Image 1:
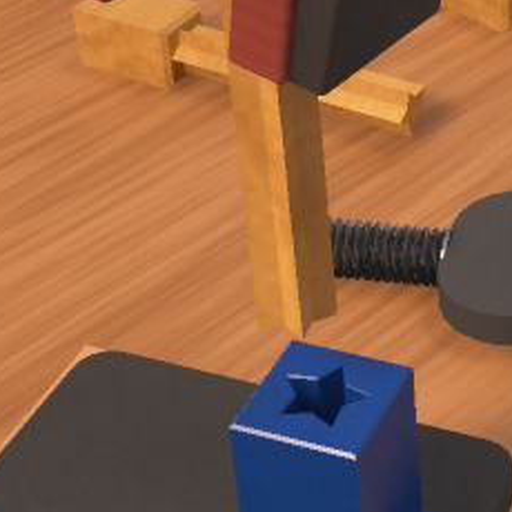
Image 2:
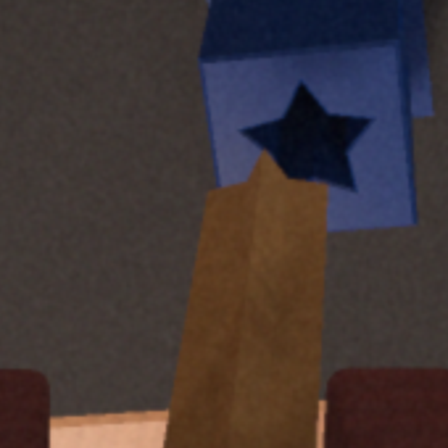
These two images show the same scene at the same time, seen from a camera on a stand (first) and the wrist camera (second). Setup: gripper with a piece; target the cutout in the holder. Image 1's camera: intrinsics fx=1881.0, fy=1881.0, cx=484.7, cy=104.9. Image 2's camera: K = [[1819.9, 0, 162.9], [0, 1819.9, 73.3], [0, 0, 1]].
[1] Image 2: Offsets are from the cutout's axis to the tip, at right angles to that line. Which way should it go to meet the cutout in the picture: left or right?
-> Right
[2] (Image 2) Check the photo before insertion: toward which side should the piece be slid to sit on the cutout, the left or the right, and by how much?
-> The right, 3 mm
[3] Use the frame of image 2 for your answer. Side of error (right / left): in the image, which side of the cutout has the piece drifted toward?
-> Left
